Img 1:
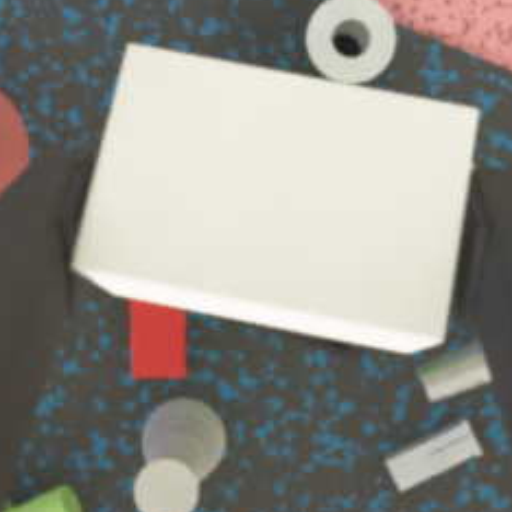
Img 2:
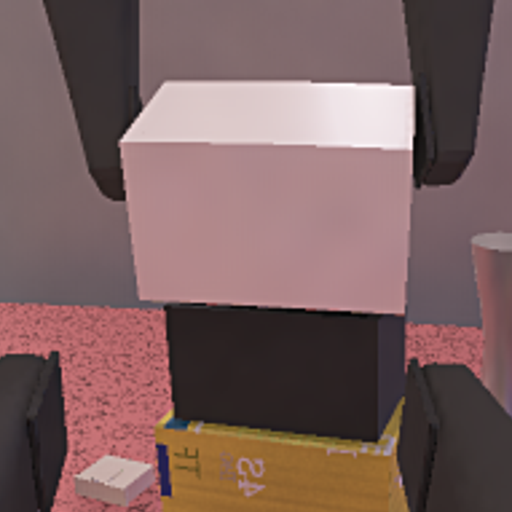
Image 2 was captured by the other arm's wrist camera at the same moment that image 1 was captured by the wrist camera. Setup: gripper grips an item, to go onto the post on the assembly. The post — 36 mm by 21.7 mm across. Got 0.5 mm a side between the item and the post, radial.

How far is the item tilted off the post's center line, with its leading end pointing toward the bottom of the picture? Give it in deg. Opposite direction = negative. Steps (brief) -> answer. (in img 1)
Leading end at [279, 229]
20 mm back along its center line: [279, 199]
If it were straight, that would be at [279, 243]
The difference has a component of 43.6 px toward the top of the picture
At about 8.53 px/mm, that's 43.6 / 8.53 = 5.1 mm
Its back end leans asin(5.1 / 20) = 15° that way, so its leading end points toward the bottom of the picture
Final answer: 15

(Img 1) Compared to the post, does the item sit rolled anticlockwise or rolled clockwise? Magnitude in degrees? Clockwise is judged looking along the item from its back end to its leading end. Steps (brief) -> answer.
Across its leading end, its midline runs from [137, 202] to [423, 257]
Matched to the post, that would run from [145, 177] to [416, 283]
So it's rolled about 11° anticlockwise
Final answer: 11° anticlockwise

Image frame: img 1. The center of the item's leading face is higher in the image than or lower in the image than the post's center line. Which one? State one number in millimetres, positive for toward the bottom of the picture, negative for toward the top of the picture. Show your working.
Leading end at [279, 229], post at [271, 250]
Gap along the axis ≈ 6.0 mm
Pushed straight on, it lands at [279, 226]
Its miss has a component of 24.2 px toward the top of the picture
Scale that way ≈ 6.84 px/mm
Offset = 24.2 / 6.84 = 3.5 mm
Final answer: -3.5

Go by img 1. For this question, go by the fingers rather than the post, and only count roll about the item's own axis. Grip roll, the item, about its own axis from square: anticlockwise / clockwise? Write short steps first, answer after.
Across its leading end, its midline runs from [137, 202] to [423, 257]
Square in the fingers, that would run from [133, 227] to [424, 232]
So it's rolled about 10° clockwise
Final answer: clockwise

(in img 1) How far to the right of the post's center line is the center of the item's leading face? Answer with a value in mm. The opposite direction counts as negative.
1.1

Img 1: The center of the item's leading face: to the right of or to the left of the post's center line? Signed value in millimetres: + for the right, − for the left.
1.1

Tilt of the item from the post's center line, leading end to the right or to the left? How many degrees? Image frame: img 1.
0°

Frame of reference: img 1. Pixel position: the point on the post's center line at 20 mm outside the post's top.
[270, 267]

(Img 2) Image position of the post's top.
[288, 292]

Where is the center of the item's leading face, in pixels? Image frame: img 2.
[281, 264]

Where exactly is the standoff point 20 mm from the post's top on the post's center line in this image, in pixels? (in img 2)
[283, 175]

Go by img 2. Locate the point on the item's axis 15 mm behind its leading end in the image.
[278, 180]

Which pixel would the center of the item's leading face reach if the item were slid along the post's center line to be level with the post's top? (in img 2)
[282, 299]

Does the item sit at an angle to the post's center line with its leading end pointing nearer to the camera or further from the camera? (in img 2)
further

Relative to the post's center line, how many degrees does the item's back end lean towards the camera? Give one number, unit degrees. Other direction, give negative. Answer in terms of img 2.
15
